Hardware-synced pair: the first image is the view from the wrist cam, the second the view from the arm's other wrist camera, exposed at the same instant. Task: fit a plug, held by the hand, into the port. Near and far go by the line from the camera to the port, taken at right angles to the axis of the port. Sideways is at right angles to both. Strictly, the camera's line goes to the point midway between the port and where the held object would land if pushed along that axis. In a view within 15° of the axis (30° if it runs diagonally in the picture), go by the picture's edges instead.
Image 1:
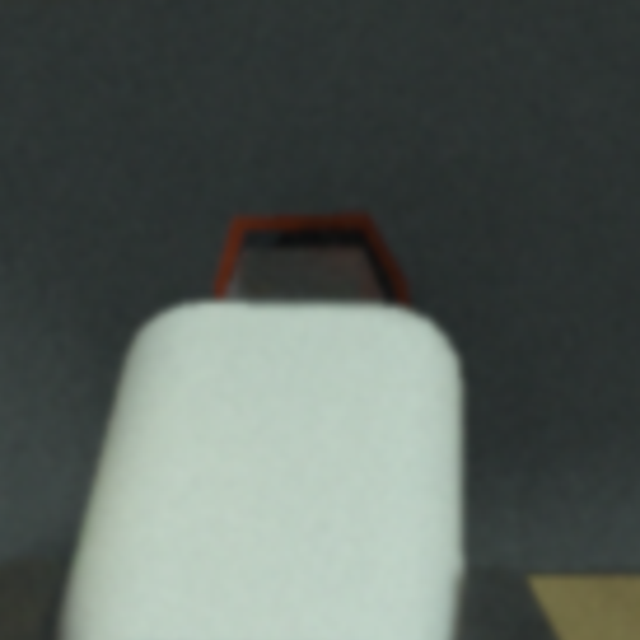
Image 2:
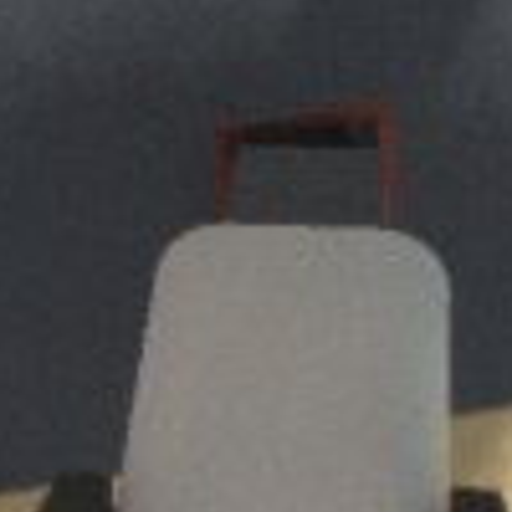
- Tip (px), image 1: (304, 318)
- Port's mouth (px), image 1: (312, 301)
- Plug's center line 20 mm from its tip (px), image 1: (284, 490)
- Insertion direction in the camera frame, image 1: [0.21, -0.41, 0.89]
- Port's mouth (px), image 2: (308, 192)
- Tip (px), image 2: (312, 206)
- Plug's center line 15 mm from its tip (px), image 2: (300, 346)
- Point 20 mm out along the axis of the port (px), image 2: (366, 371)
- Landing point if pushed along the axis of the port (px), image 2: (307, 190)
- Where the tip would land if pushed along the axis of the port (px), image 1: (313, 303)
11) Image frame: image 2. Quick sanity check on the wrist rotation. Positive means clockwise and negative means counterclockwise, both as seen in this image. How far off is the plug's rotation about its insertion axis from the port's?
7°
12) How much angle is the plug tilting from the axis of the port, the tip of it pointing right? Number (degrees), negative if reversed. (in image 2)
+11
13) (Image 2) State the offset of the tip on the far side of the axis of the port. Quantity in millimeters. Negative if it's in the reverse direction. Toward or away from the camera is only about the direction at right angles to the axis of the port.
-0.1
